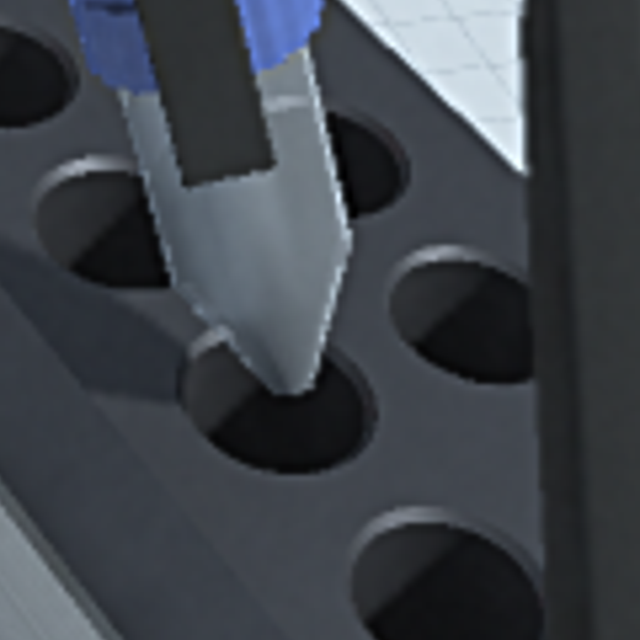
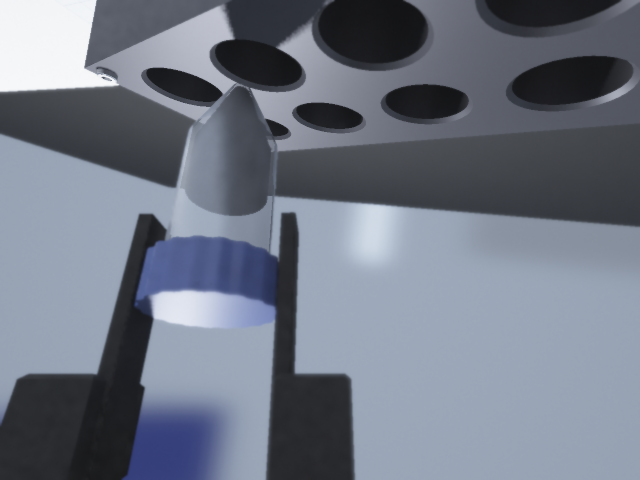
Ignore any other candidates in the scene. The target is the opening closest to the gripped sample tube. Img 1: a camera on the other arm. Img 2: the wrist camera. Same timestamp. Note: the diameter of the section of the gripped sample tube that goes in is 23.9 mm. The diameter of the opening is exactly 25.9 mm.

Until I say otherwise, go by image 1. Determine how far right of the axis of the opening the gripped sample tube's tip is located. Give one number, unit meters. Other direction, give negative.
0.0013
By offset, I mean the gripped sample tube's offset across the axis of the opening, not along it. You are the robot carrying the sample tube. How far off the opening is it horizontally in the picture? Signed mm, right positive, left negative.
+1.3 mm
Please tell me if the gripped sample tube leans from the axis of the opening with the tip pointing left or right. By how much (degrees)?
right, 24.8 degrees
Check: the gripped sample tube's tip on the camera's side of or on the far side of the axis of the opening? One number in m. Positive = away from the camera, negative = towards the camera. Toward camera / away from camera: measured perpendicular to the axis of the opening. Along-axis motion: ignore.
-0.0039
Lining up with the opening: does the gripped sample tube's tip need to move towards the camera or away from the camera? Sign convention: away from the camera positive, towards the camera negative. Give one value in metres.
0.0039
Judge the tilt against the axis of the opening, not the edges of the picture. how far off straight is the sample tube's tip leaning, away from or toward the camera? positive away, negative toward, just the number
-1.7°
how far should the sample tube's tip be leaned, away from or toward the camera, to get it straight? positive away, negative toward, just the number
+1.7°
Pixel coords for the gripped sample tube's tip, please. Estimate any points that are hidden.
[291, 381]
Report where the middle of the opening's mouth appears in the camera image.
[277, 396]
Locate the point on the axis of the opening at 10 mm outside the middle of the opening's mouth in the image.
[293, 345]
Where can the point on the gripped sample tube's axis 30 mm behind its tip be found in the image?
[246, 201]
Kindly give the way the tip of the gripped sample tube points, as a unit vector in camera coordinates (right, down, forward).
[0.20, 0.84, 0.51]
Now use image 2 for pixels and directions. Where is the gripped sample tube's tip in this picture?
[241, 91]
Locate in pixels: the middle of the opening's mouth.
[258, 69]
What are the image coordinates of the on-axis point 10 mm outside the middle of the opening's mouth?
[253, 101]
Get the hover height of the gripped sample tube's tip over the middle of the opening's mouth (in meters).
0.0073 m
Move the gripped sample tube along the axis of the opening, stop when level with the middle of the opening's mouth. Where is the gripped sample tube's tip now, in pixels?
[245, 67]
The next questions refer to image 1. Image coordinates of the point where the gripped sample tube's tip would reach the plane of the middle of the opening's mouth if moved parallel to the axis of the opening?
[279, 418]
